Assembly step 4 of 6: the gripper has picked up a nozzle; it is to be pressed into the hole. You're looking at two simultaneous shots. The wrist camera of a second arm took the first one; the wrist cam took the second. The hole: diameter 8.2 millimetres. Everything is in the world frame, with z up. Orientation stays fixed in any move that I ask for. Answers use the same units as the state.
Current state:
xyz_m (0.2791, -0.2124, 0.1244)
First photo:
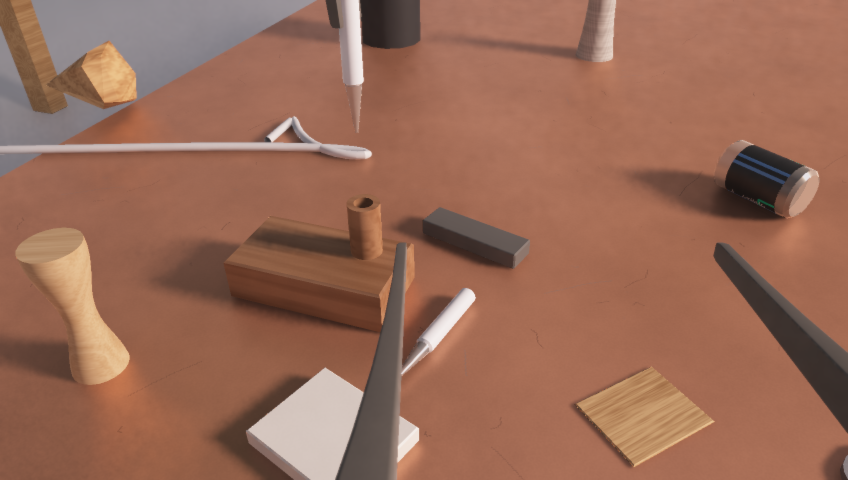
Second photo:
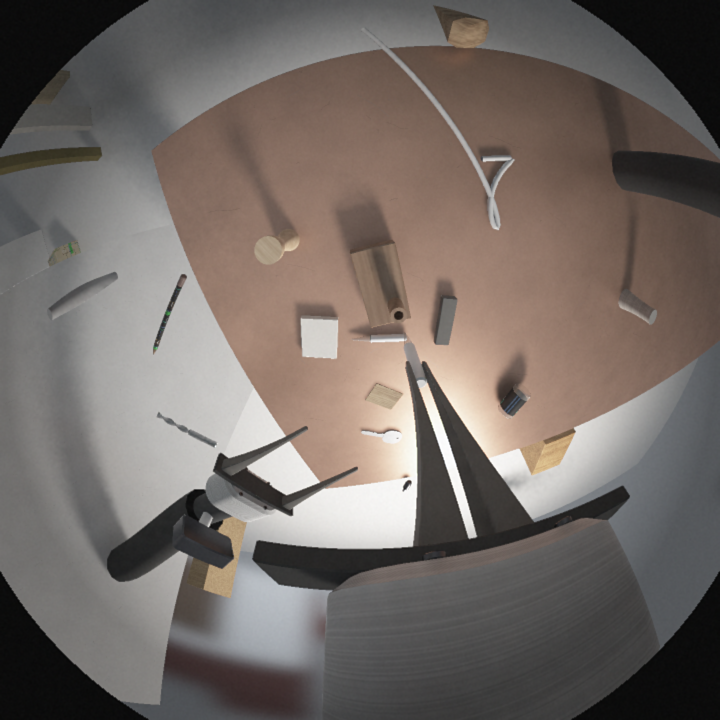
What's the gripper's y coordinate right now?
-0.2124
